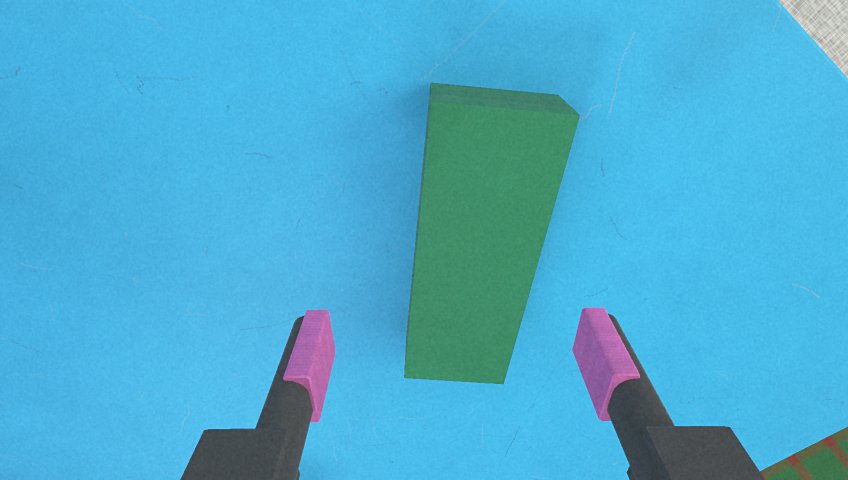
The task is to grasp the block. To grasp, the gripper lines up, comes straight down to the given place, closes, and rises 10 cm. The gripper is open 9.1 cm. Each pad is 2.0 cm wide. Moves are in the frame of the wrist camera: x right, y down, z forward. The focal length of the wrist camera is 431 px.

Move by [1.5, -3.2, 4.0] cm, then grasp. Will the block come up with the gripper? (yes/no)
yes

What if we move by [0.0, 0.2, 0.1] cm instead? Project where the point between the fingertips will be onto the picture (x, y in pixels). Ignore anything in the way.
[454, 334]

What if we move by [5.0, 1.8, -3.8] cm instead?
[641, 421]

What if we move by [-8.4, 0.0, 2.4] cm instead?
[254, 319]
